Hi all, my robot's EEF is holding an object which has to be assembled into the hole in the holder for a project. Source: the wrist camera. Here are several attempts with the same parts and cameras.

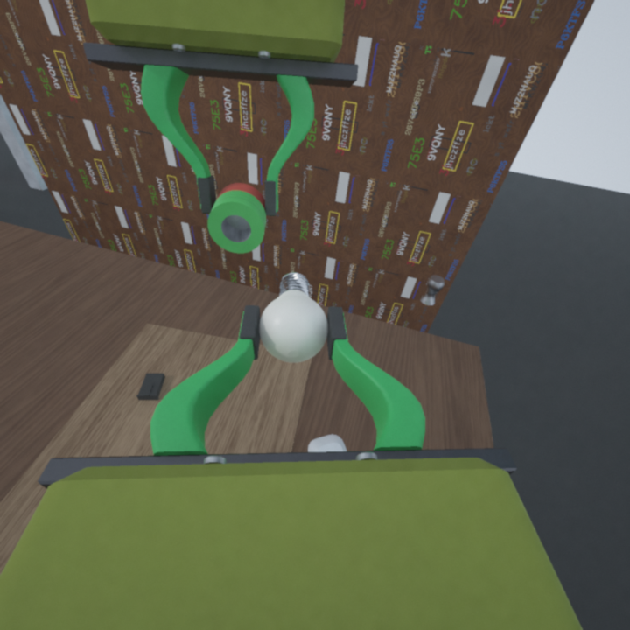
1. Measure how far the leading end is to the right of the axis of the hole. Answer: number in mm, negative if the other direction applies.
32.1

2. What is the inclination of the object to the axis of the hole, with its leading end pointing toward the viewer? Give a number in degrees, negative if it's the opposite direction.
0
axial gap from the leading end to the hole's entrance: 29.5 mm

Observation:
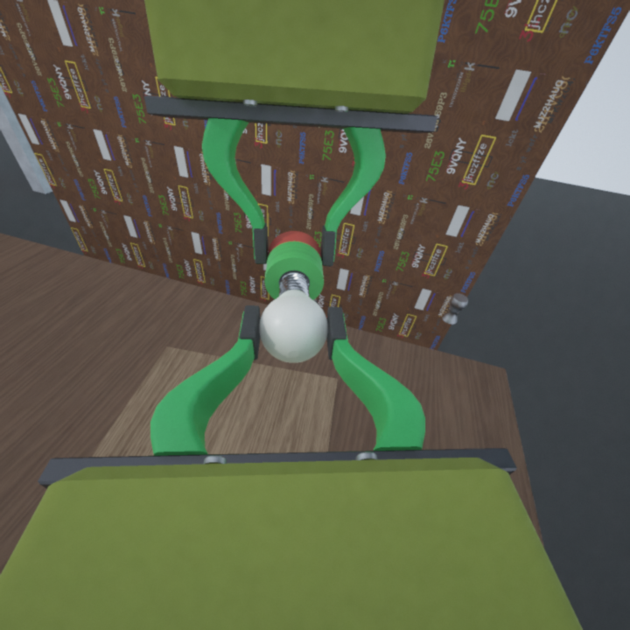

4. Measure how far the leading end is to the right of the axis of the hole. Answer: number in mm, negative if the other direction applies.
0.0

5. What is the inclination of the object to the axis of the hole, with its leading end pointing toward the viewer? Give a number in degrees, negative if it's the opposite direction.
0
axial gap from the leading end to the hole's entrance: 0.4 mm

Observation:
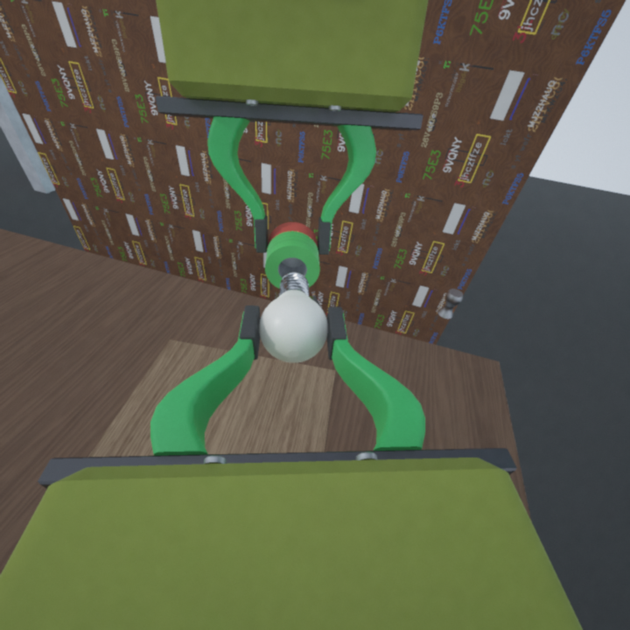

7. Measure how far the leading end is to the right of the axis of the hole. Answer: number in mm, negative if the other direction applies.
1.0

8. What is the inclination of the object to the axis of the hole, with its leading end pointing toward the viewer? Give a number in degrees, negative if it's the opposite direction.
0
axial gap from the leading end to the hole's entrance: 14.6 mm

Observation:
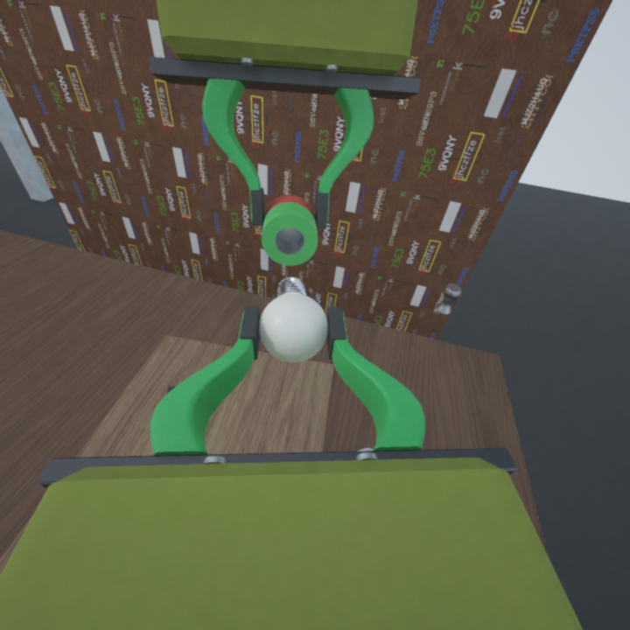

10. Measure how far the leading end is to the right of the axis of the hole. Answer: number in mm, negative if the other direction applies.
1.1

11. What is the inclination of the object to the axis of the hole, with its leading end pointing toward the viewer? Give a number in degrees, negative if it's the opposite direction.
-5
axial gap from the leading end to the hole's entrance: 21.6 mm
